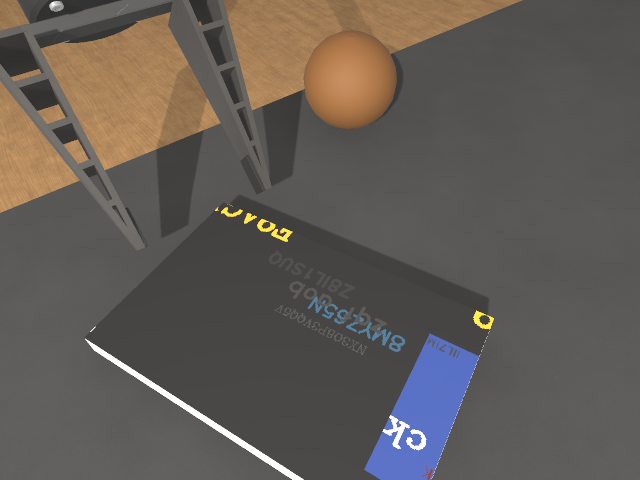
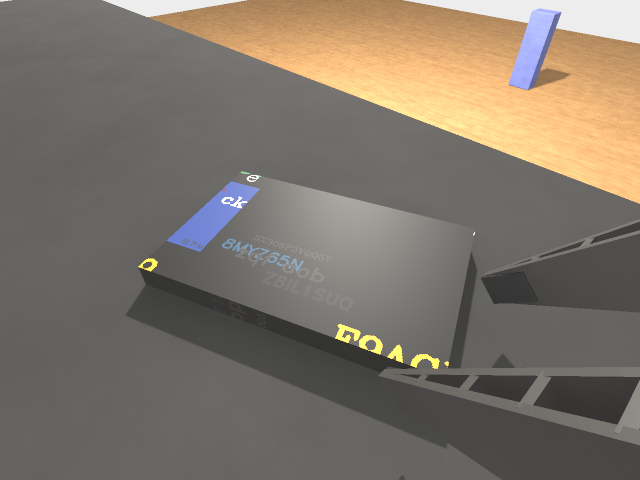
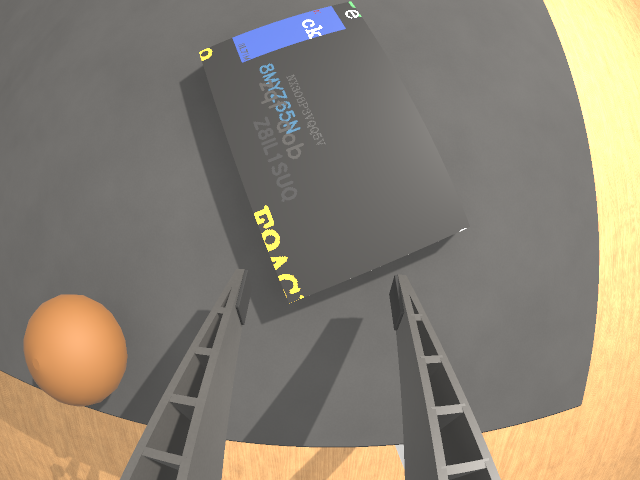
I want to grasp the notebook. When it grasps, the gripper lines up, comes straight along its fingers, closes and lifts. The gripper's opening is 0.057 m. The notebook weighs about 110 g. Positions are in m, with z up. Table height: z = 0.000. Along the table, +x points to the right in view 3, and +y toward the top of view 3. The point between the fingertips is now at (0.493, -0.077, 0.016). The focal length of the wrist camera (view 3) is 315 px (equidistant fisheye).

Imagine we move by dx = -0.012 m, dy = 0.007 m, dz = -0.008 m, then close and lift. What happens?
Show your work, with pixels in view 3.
Open fingertips: (228, 261) and (360, 266)
Their height above the table: 0.008 m
Way in: a finger hits the notebook at (362, 273).
Answer: A finger hits the notebook on the way in.
